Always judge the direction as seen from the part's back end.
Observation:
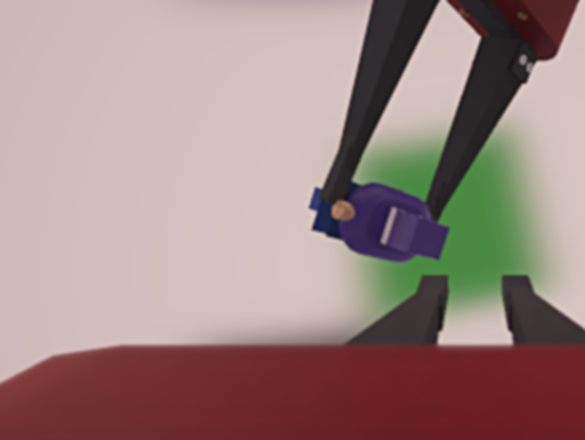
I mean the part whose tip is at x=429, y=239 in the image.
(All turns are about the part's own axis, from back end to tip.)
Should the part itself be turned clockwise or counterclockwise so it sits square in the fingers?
Counterclockwise
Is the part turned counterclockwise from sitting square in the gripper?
No
